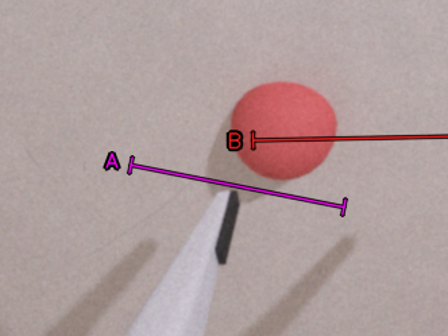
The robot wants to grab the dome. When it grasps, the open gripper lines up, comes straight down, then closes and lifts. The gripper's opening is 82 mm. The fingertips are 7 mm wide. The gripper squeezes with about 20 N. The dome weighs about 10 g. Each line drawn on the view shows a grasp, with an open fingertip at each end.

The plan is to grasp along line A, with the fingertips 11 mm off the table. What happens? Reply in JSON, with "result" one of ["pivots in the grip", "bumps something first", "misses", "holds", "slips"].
{"result": "misses"}
